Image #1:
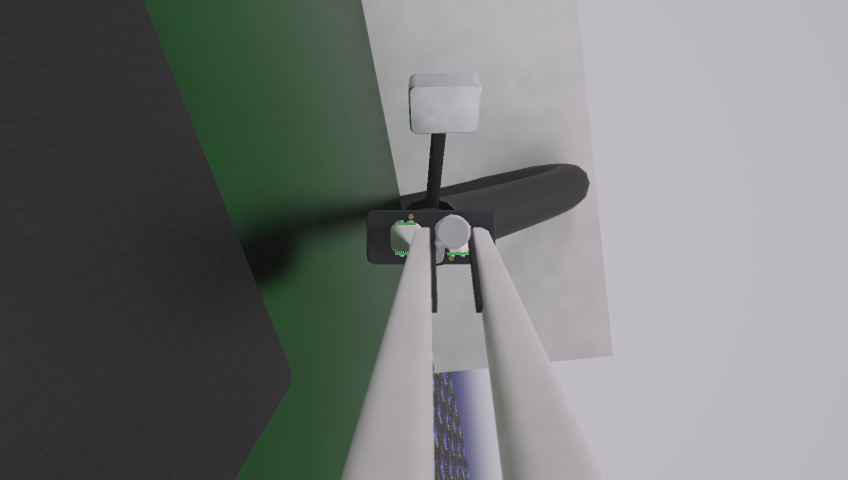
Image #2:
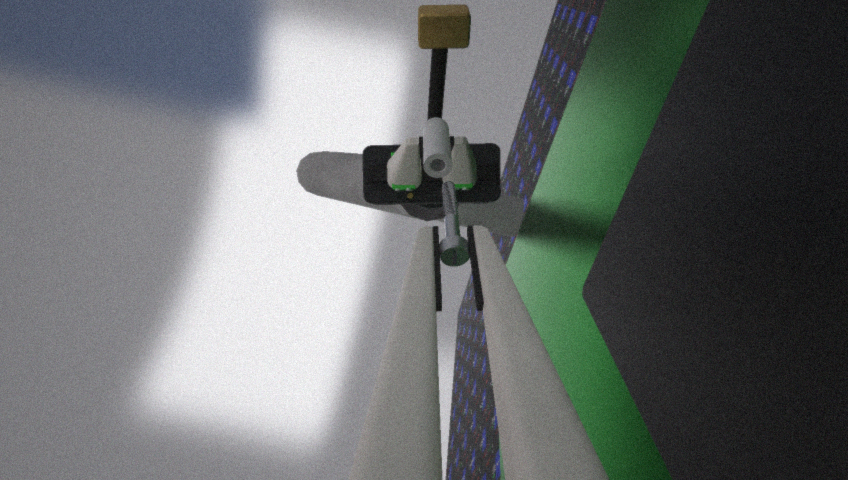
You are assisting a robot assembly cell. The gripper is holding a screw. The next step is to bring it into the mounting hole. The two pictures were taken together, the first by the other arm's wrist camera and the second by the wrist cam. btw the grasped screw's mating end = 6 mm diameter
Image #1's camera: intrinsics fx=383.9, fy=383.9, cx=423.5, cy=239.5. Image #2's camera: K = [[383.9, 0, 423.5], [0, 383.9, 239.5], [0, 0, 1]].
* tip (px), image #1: (437, 256)
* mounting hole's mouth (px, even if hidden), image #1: (447, 232)
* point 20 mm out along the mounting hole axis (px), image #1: (445, 232)
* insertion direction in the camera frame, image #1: [0.00, 0.01, -1.00]
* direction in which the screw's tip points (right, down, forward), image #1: [0.00, 0.05, -1.00]
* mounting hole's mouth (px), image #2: (438, 166)
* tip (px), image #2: (448, 186)
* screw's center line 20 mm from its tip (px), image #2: (450, 214)
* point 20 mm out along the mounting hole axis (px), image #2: (439, 195)
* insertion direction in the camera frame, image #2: [-0.01, -0.72, 0.70]
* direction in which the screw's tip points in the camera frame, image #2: [-0.01, -0.69, 0.72]
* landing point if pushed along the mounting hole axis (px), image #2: (448, 185)
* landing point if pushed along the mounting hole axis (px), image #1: (437, 256)

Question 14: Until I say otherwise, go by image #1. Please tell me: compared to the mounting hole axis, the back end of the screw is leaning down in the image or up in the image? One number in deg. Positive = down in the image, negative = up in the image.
-2

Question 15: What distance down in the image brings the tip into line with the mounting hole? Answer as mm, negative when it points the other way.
-10.6

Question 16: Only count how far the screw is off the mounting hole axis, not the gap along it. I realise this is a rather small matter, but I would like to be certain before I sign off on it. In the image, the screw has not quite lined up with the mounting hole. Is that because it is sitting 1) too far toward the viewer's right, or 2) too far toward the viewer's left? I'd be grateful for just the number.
2

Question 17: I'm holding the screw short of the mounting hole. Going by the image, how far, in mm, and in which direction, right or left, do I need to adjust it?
4.8 mm, right
